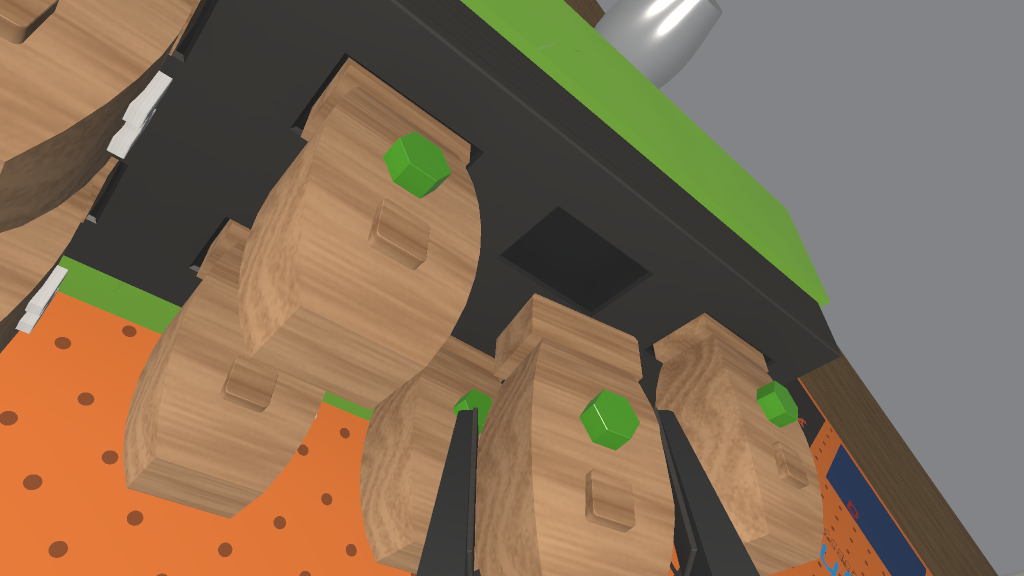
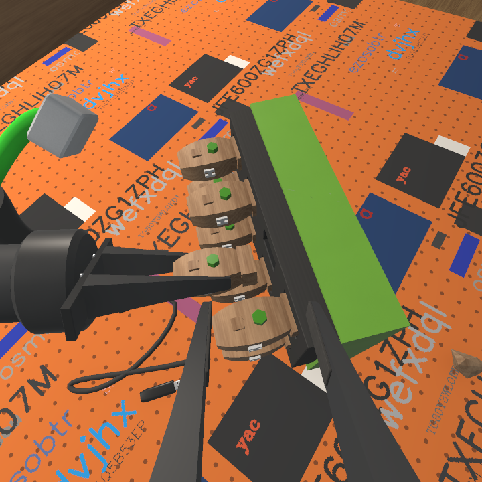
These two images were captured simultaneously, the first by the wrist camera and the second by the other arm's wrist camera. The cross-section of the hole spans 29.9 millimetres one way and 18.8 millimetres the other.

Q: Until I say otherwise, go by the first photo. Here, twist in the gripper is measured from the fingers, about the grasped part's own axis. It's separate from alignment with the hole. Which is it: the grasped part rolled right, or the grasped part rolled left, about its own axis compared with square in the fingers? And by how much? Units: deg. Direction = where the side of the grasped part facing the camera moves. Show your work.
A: Across its tip, its midline runs from [517, 314] to [613, 355]
Square in the fingers, that would run from [509, 333] to [623, 338]
So it's rolled about 28° right
=> right, 28°
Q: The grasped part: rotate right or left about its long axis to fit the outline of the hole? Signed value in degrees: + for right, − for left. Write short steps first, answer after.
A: Across its tip, its midline runs from [517, 314] to [613, 355]
Matched to the hole, that would run from [524, 307] to [605, 361]
So it's rolled about 12° left
=> 12
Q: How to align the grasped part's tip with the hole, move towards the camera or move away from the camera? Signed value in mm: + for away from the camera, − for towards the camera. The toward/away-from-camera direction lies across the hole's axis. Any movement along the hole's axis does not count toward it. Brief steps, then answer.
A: The first photo: tip at [566, 335], hole at [575, 266]
The second photo: tip at [254, 263], hole at [269, 250]
Let g be the gap along the axis, d the offset away from the first photo's camera, and s the offset to the right in the first photo
s ≈ -3.6 mm
In the first photo it looks 15.5 mm out along the axis: 0.7 g + 0.71 d + 0.01 s = 15.5
In the second photo it looks 14.0 mm out along the axis: 0.99 g + 0.04 d - 0.15 s = 14.0
Solving: g = 13.2 mm, d = 8.8 mm
=> -8.8
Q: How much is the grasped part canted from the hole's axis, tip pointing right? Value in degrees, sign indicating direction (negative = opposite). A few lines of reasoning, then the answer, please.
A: Tip at [566, 335]
50 mm back along its center line: [572, 549]
If it were straight, that would be at [584, 555]
The difference has a component of 11.4 px left
At about 5.76 px/mm, that's 11.4 / 5.76 = 2.0 mm
Its back end leans asin(2.0 / 50) = 2° that way, so its tip points right
=> 2
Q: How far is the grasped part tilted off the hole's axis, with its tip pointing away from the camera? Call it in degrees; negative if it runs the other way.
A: 3
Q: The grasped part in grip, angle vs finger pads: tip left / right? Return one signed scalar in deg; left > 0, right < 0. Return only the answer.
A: -3
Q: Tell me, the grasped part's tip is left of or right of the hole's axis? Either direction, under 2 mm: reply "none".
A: left
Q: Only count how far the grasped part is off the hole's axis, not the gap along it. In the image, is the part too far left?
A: Yes
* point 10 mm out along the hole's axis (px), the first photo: [579, 297]
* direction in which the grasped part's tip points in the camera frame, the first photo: [0.04, -0.69, 0.72]
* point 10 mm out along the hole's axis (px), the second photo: [256, 253]
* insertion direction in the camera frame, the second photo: [0.97, -0.23, 0.06]
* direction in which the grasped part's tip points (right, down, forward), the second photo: [0.98, -0.17, 0.03]
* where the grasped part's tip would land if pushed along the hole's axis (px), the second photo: [270, 259]
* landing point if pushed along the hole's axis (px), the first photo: [563, 293]
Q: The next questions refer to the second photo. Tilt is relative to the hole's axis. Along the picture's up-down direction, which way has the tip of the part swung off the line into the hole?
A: Downward
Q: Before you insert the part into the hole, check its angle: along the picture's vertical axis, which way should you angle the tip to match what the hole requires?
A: Up
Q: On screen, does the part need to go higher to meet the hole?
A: Yes
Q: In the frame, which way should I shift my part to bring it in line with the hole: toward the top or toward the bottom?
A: top
